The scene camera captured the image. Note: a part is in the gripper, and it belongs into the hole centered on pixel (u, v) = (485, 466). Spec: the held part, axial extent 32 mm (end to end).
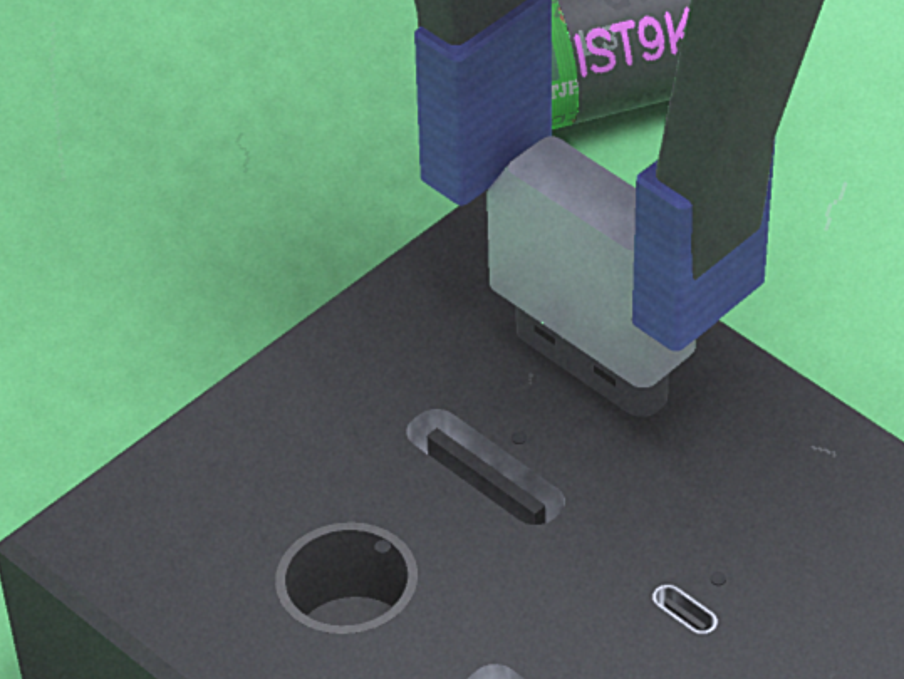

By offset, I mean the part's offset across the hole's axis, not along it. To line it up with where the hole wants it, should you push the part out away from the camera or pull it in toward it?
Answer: Pull in
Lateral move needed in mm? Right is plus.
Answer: -14.3 mm
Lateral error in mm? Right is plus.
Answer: 14.3 mm
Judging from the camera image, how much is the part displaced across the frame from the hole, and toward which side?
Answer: 14.3 mm toward the right
